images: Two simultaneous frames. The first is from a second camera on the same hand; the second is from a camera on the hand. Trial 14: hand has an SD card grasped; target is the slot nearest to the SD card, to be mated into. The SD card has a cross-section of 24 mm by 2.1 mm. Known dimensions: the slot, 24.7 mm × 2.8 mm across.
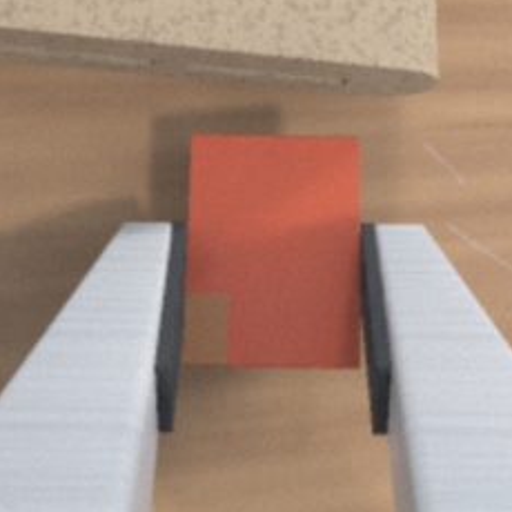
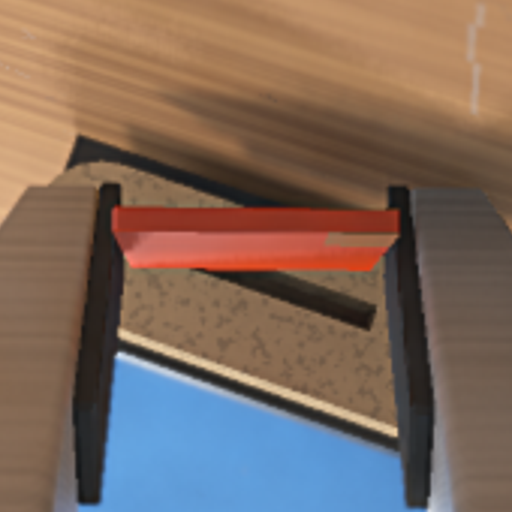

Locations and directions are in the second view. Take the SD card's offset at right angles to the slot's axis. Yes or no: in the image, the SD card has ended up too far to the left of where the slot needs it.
Yes
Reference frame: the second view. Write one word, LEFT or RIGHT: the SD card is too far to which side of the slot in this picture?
LEFT
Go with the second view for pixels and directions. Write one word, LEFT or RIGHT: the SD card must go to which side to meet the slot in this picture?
RIGHT
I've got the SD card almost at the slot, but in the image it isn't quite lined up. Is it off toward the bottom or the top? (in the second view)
top
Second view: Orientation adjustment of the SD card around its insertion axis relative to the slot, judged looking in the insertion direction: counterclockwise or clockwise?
clockwise
